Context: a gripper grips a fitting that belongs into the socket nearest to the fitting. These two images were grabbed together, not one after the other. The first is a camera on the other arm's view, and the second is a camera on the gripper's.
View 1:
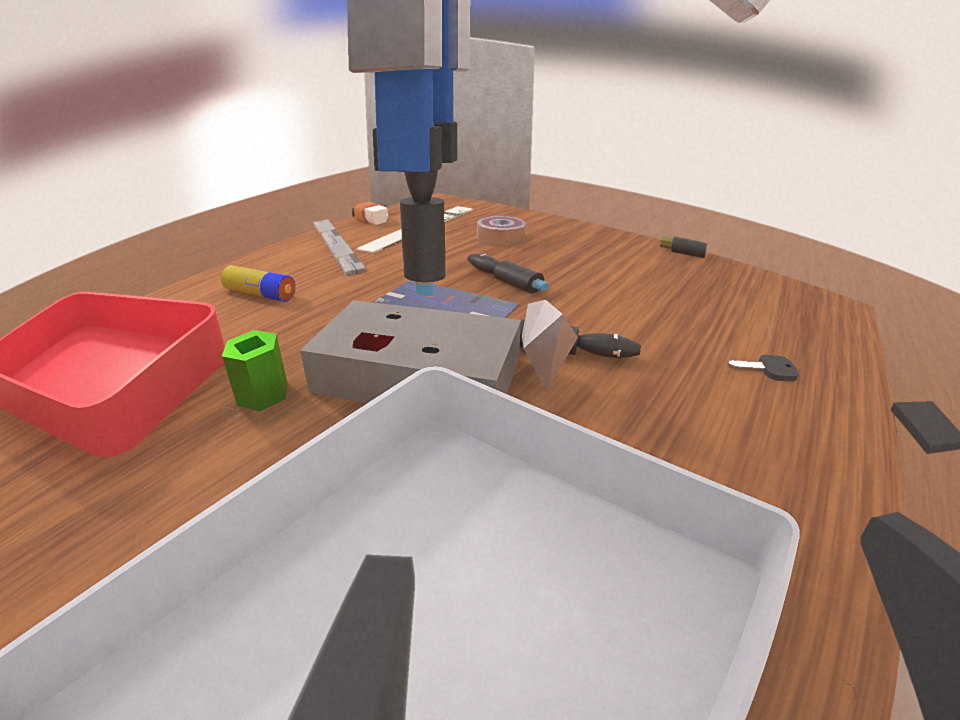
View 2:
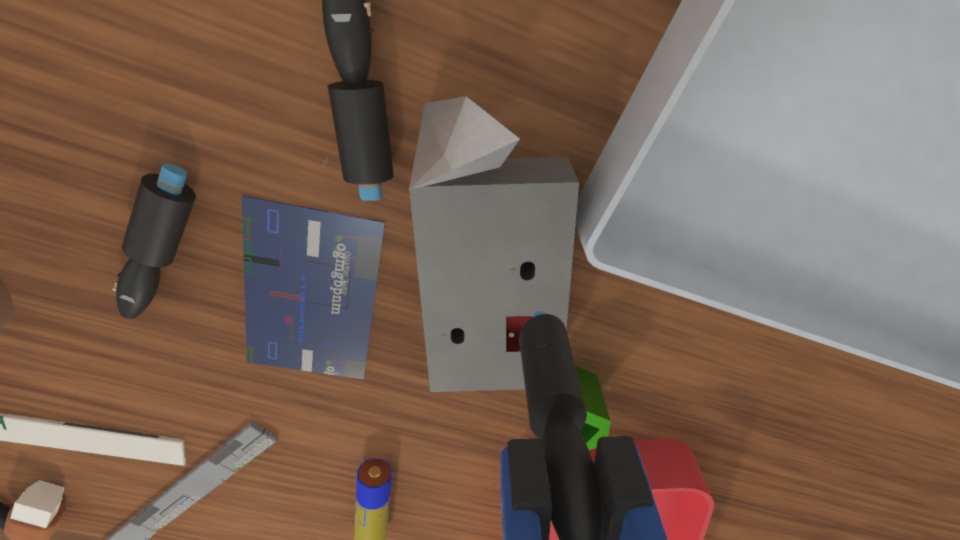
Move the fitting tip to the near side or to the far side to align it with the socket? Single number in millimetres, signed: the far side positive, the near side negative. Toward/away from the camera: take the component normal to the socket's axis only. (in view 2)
-0.8
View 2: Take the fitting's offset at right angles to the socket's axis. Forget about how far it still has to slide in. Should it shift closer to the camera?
Yes
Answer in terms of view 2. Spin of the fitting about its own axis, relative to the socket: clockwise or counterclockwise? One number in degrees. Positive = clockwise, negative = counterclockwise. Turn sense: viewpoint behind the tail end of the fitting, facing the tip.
+4
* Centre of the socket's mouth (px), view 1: [430, 350]
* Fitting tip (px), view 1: [425, 293]
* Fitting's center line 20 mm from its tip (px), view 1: [423, 248]
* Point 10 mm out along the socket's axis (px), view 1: [429, 330]
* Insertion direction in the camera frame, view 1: [-0.01, 0.85, 0.53]
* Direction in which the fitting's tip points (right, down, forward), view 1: [-0.01, 0.85, 0.53]
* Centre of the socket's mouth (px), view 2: [527, 271]
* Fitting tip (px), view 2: [539, 320]
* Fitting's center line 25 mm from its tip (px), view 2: [550, 376]
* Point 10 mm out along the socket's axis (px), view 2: [530, 286]
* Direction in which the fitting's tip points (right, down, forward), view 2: [-0.02, -0.54, 0.84]
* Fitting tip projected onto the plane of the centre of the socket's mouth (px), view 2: [530, 272]
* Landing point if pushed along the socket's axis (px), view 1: [428, 351]
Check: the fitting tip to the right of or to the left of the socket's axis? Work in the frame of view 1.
Left
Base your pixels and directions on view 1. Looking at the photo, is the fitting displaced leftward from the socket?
Yes
